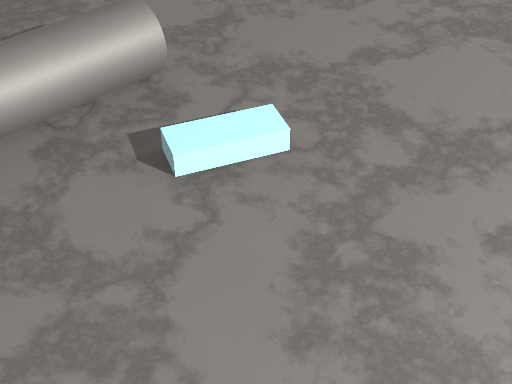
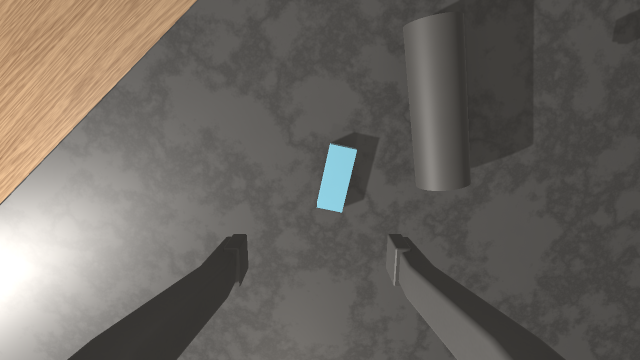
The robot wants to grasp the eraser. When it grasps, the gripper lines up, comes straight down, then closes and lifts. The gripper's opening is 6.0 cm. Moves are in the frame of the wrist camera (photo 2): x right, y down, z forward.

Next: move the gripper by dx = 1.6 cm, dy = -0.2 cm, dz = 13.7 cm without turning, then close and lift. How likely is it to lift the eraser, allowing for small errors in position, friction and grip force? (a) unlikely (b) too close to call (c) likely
b
